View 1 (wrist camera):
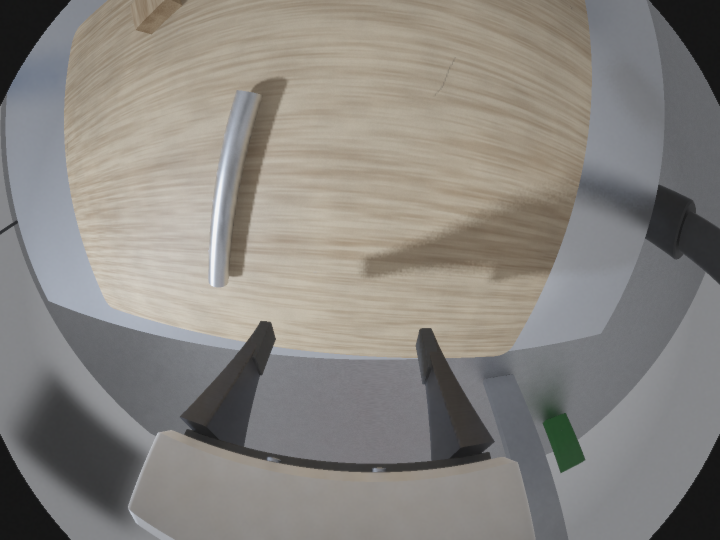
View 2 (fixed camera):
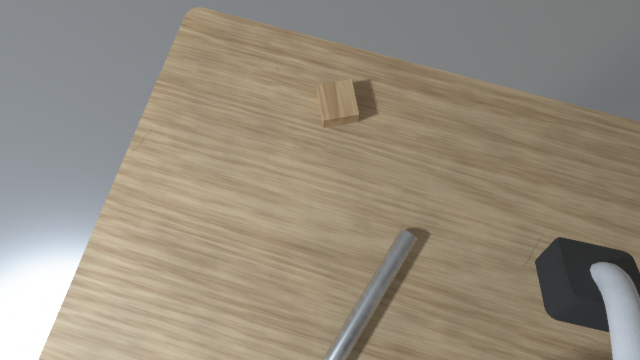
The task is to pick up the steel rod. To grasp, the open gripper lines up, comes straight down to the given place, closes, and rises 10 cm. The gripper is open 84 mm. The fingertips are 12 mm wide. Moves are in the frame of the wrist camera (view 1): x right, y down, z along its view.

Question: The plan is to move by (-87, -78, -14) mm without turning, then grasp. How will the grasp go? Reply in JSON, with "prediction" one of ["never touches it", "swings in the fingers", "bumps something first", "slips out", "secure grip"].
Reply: {"prediction": "never touches it"}
